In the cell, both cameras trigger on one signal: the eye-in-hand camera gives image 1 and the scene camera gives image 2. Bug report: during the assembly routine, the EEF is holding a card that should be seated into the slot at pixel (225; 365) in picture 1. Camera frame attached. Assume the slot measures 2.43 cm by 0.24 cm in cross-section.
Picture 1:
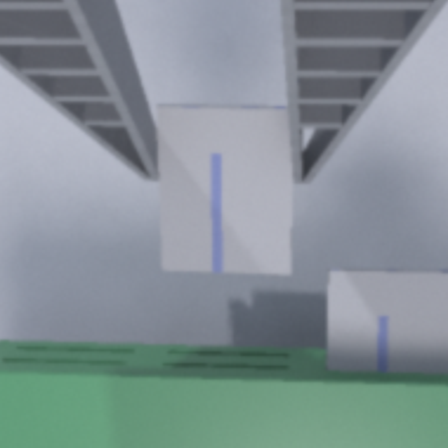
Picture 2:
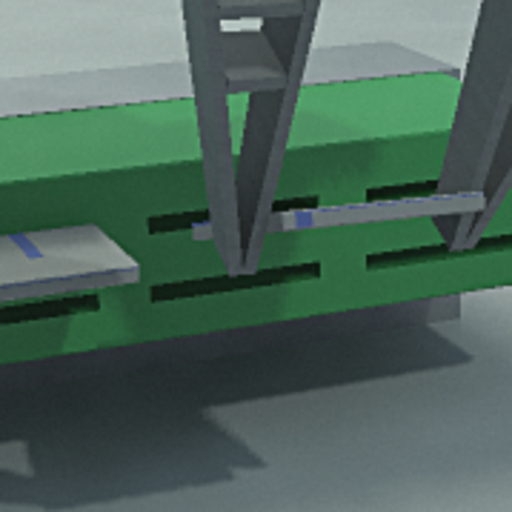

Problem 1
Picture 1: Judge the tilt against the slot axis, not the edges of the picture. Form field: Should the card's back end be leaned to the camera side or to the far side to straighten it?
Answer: The back end should be leaned 17° to the far side.
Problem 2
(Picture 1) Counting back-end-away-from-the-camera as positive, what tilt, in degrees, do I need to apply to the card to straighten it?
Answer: 17 degrees
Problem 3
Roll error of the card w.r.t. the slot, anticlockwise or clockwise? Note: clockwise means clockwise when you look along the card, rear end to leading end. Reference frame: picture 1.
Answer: clockwise
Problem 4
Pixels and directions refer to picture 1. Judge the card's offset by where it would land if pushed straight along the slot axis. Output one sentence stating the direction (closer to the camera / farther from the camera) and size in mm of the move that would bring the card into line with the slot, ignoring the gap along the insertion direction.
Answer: Move it 3.9 mm farther from the camera.
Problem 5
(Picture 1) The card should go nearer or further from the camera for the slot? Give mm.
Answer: Further, 3.9 mm.
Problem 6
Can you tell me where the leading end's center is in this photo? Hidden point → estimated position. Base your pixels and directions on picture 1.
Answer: [226, 270]
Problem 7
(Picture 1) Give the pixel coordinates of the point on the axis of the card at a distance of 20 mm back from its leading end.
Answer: [225, 170]
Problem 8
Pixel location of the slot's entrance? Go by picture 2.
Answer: [234, 214]
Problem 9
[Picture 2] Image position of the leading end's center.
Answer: [284, 222]
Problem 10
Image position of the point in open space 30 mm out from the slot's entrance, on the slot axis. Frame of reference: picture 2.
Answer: [321, 276]
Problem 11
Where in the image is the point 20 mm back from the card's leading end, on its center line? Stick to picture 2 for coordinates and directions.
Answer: [344, 215]
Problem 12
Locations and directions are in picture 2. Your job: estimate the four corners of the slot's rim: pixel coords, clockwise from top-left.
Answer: [147, 217], [318, 194], [318, 211], [148, 234]
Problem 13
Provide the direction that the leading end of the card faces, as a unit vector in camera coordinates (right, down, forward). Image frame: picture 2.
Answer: [-0.36, 0.12, 0.93]
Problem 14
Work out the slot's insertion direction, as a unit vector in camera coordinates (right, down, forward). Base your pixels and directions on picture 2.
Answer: [-0.39, -0.18, 0.91]
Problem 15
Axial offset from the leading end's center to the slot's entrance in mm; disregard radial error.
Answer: 19.1 mm
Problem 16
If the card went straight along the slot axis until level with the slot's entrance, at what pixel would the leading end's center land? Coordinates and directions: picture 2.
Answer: [231, 186]
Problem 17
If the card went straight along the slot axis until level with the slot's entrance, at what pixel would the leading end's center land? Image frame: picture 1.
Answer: [225, 371]
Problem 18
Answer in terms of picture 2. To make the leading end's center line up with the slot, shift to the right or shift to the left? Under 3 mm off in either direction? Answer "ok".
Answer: ok
